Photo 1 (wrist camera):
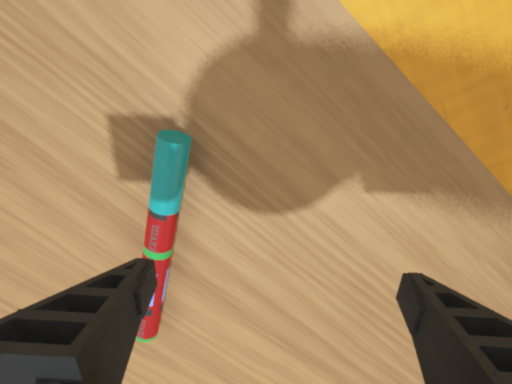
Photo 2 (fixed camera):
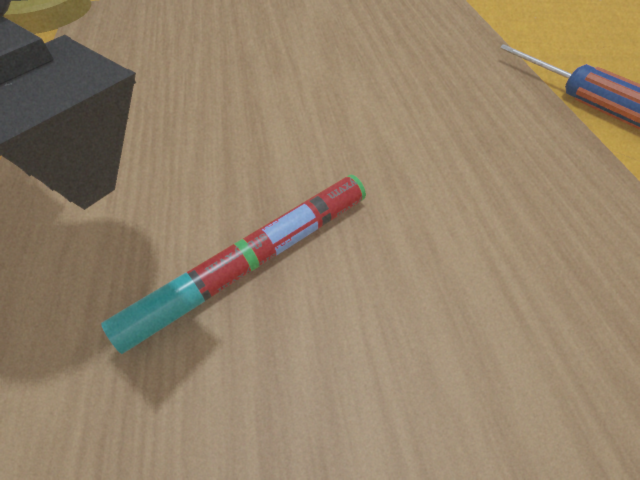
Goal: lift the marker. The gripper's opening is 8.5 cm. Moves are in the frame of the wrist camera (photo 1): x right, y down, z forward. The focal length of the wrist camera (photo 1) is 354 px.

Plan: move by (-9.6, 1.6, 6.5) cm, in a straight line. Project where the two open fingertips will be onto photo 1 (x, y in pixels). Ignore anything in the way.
(12, 274) and (168, 283)

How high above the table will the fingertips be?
2.6 cm

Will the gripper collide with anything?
No

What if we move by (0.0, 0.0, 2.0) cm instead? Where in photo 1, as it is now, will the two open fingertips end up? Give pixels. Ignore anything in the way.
(170, 261) and (378, 272)

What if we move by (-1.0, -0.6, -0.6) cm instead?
(122, 257) and (375, 271)

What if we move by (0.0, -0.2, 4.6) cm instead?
(183, 246) and (359, 256)

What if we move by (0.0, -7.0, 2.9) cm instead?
(175, 96) and (371, 104)
